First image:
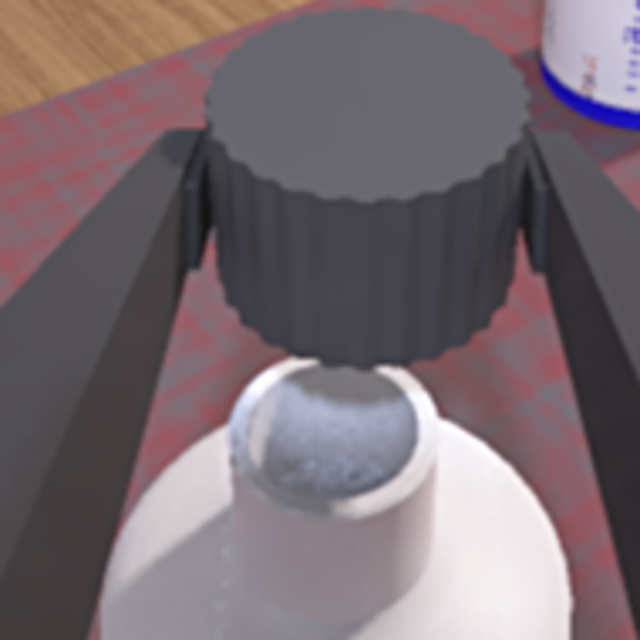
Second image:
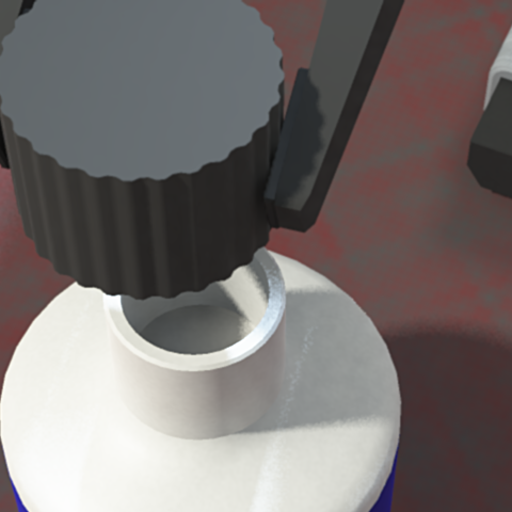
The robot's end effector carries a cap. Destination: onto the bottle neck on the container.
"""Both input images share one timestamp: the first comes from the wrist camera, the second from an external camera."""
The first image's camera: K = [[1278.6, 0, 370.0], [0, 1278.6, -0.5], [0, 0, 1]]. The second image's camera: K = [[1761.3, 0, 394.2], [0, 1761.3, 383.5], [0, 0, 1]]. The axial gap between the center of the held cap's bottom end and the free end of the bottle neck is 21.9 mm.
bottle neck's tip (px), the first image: (333, 427)
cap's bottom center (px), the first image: (366, 255)
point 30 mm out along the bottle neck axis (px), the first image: (329, 210)
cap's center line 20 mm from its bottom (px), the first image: (367, 94)
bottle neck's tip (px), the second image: (194, 292)
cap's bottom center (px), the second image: (151, 193)
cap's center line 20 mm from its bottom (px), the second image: (140, 70)
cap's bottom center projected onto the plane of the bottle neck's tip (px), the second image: (161, 302)
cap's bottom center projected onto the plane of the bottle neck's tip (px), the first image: (366, 407)
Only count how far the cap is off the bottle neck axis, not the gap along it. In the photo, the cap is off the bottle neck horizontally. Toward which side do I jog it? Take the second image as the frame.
The right side
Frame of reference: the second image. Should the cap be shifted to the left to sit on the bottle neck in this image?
No
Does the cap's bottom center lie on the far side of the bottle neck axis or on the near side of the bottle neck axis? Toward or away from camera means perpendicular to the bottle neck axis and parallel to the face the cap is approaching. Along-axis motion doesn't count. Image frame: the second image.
near side
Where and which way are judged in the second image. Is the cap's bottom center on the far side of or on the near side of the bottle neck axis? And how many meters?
near side, 0.0012 m
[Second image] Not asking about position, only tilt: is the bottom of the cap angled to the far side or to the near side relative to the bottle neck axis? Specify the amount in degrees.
near side, 1°
